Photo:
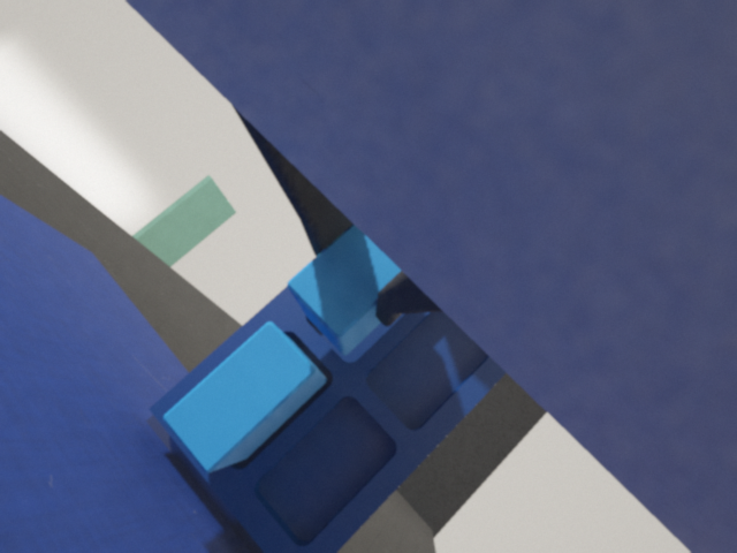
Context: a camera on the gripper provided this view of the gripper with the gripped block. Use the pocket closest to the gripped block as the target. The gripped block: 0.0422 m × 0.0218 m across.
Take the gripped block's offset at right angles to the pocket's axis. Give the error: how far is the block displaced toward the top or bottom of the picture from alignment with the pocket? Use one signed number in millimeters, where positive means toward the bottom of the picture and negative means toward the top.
+1.5 mm
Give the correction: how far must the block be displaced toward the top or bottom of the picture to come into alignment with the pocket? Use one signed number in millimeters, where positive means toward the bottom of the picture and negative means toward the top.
-1.5 mm
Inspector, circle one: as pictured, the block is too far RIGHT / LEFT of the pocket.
Left
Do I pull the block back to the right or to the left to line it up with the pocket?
right
